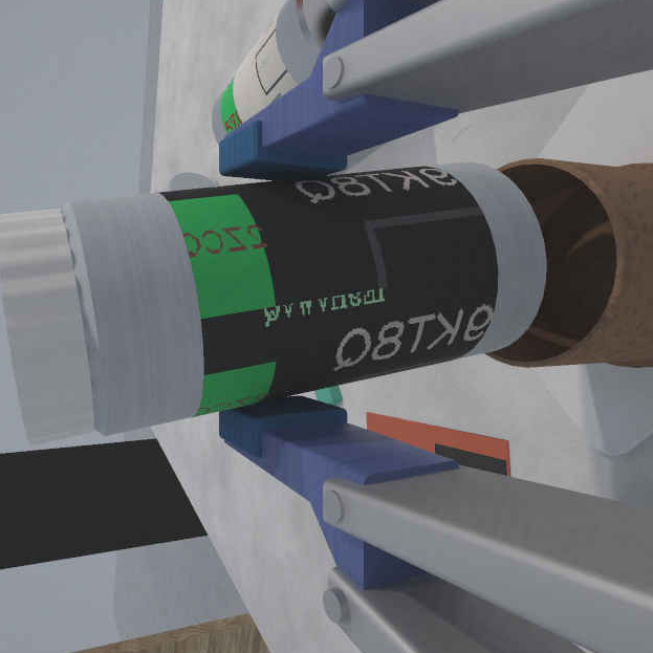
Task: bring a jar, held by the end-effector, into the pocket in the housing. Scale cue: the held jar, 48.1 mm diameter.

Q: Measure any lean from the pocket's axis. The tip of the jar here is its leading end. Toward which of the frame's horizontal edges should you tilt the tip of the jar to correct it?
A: Toward the bottom edge
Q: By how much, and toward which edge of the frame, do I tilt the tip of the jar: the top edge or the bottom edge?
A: 9° toward the bottom edge
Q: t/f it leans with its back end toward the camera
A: false
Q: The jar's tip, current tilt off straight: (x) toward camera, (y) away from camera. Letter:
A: x
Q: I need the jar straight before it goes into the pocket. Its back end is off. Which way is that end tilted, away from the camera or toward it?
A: Away from the camera.
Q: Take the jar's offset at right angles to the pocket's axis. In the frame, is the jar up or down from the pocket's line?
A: It's up from the line in the frame.
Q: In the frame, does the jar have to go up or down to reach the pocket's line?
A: It has to go down in the frame.
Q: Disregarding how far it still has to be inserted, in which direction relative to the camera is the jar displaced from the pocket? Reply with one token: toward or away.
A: away
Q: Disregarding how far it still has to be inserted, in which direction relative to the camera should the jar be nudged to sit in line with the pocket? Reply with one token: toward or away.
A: toward
